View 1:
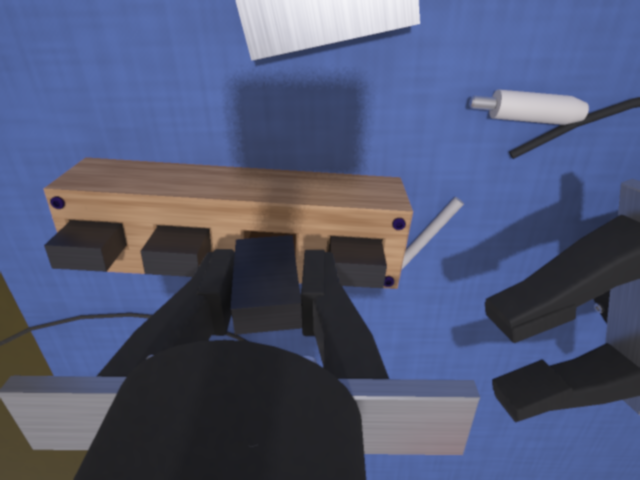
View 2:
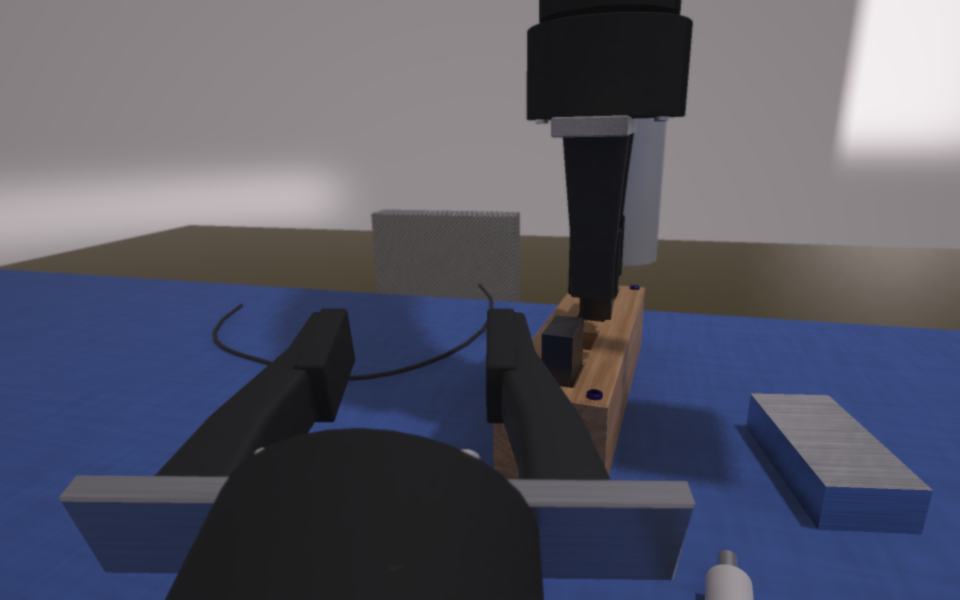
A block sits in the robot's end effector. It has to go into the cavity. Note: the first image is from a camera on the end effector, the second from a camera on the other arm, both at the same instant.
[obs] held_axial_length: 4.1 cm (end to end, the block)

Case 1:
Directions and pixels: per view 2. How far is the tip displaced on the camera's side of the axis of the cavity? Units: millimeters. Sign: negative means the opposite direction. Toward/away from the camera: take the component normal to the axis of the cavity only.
1.2
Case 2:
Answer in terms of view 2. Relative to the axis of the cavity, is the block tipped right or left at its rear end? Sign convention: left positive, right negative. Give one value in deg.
2.7
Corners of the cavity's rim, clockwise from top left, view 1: [242, 231], [296, 234], [295, 258], [243, 255]
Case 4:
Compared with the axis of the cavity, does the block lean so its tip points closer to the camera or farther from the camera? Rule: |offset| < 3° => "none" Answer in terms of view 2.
Farther
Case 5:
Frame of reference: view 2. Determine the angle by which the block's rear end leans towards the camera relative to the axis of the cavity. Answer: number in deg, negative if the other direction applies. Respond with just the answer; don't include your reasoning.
7.8
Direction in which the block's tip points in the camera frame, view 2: [0.09, 0.91, 0.41]
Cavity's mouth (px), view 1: [269, 245]
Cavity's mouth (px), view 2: [580, 338]
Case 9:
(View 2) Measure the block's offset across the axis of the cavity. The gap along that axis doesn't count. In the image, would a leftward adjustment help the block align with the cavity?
Yes
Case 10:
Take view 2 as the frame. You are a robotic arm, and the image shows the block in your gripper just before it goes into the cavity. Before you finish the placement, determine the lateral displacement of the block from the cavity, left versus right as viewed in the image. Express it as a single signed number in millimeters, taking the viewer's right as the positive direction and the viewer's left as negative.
+7.8 mm
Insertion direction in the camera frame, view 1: [0.02, -0.53, 0.85]
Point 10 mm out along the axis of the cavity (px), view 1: [267, 257]
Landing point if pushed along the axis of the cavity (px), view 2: [597, 340]
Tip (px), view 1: [265, 248]
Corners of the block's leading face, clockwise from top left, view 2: [588, 297], [614, 298], [611, 320], [583, 319]
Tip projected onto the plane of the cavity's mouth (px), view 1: [269, 230]
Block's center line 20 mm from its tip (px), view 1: [266, 279]
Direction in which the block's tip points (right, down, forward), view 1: [-0.12, -0.56, 0.82]
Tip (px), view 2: [599, 308]
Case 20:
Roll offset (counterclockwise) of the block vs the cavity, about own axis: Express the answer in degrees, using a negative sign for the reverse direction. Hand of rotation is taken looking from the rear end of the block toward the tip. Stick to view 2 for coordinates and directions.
4.0
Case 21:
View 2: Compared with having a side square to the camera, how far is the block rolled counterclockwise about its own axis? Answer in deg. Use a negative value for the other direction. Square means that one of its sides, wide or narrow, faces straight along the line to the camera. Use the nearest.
-5.0
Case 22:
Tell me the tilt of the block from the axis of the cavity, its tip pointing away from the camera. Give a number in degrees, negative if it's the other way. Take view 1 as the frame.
0.0
